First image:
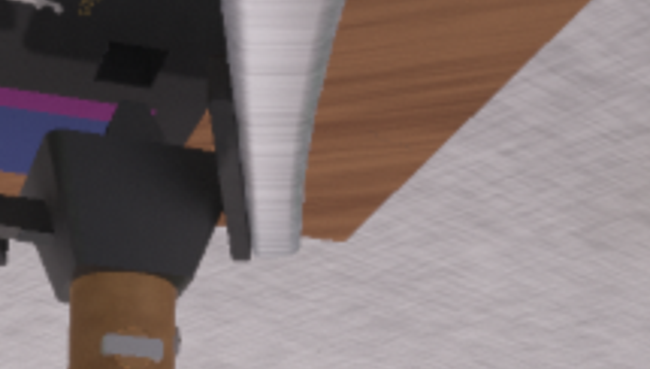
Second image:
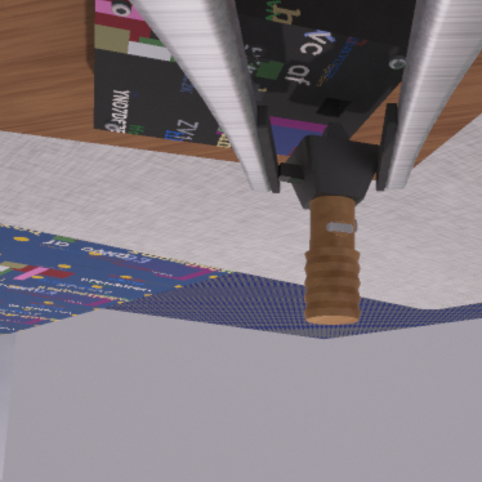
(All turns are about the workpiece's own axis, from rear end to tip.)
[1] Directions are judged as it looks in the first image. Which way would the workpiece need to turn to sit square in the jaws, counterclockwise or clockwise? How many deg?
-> counterclockwise, 20°

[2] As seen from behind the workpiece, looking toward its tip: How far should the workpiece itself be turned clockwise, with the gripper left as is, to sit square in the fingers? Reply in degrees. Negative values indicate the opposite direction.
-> -20
